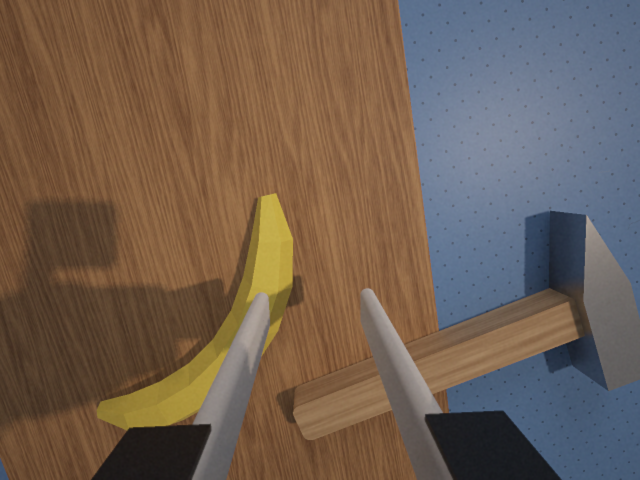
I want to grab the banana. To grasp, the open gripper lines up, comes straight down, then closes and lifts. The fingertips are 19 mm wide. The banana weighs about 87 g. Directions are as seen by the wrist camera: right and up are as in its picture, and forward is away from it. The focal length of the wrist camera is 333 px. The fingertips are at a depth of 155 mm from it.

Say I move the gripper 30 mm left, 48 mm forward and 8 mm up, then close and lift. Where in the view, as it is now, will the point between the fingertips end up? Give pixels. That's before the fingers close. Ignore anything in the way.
[266, 278]

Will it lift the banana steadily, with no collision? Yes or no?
Yes

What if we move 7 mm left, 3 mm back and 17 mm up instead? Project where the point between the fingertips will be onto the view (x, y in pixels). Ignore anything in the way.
[299, 271]

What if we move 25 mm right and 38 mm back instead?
[385, 331]

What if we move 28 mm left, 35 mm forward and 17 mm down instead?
[266, 325]

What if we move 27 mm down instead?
[314, 366]

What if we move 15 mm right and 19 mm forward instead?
[343, 301]

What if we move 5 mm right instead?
[326, 308]

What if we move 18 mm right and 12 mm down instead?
[353, 335]

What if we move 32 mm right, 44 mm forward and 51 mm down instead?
[368, 379]
